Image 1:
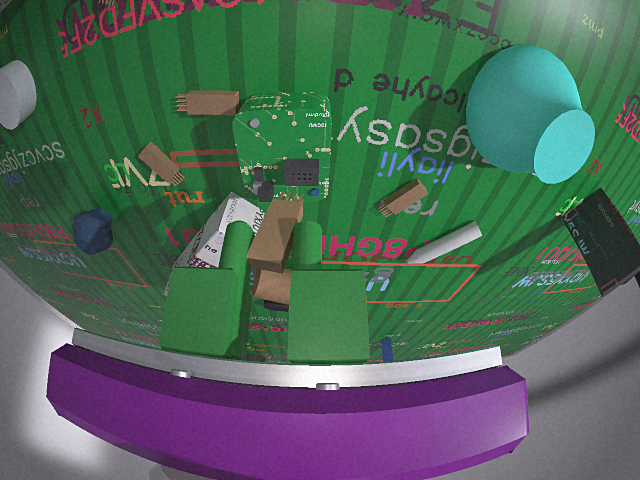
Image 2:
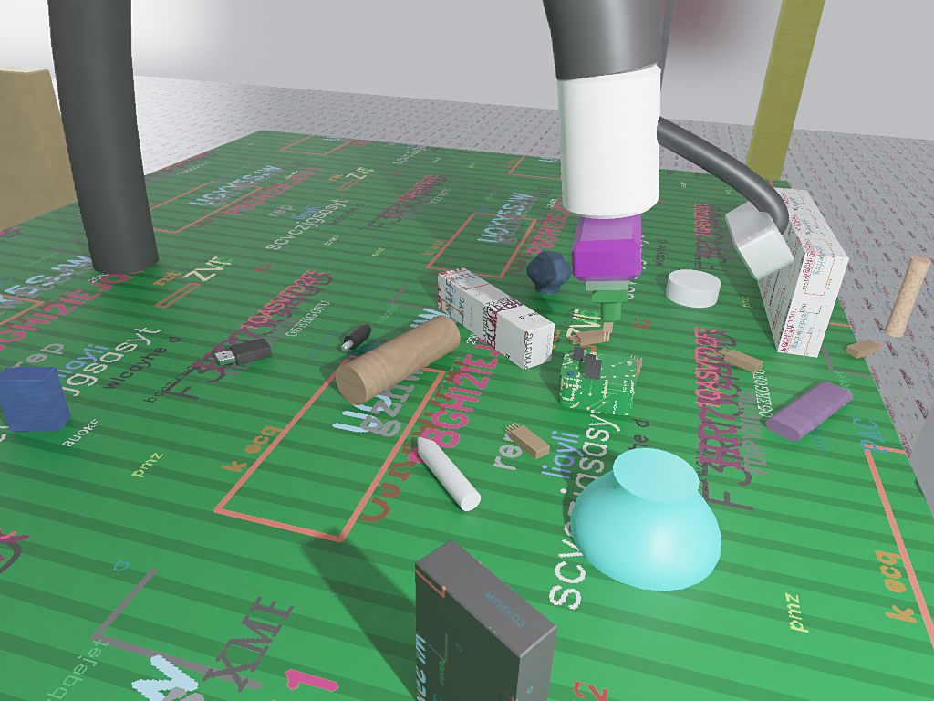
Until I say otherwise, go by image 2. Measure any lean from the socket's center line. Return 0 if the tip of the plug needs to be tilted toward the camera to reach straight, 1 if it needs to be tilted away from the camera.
1
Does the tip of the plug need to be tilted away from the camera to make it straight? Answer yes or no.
yes
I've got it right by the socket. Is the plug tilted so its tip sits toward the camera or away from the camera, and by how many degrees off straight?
Tip toward the camera, 11°
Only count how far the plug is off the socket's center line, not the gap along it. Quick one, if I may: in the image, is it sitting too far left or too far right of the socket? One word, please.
right
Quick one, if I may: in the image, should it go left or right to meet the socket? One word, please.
left
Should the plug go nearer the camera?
Yes
